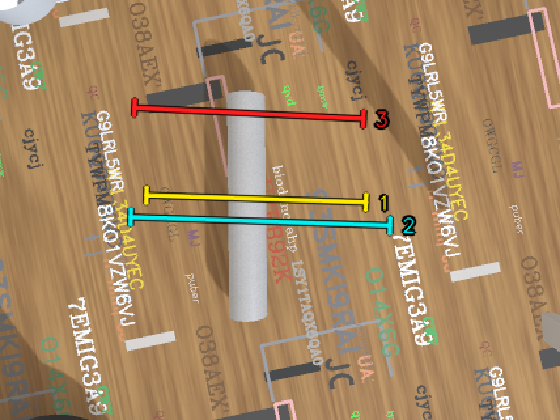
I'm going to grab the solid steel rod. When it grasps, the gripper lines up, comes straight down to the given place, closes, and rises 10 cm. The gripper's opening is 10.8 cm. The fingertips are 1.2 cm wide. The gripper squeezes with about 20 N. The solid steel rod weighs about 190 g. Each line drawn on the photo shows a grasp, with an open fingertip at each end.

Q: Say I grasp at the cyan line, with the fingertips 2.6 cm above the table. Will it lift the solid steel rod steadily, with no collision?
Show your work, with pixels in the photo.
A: Open fingertips: (130, 217) and (389, 225)
Way in: clear.
Between the pads: nothing. They close 0.9 cm short of it.
Answer: No.
